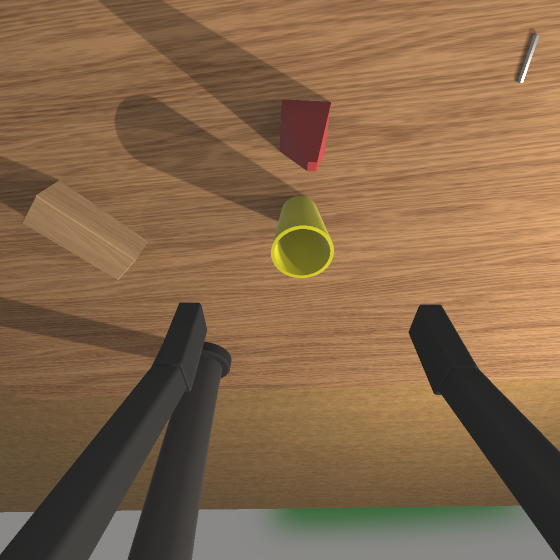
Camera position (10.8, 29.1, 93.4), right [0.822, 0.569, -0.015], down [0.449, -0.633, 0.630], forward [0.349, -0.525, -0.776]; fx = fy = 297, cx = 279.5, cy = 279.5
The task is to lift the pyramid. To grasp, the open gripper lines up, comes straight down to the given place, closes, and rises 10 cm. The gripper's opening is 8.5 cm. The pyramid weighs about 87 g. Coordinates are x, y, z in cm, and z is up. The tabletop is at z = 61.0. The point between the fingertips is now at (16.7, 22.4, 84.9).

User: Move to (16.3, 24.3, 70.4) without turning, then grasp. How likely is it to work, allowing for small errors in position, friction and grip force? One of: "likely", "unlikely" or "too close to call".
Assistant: likely

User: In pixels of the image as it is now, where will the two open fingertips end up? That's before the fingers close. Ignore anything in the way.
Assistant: (252, 160) and (365, 160)

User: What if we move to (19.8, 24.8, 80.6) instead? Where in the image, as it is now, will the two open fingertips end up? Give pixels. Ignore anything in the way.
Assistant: (297, 254) and (462, 255)

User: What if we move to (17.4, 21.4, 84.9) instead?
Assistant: (210, 336) and (405, 338)

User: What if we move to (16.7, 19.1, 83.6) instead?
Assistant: (181, 335) and (351, 336)

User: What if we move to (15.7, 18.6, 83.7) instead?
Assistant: (158, 334) and (329, 336)
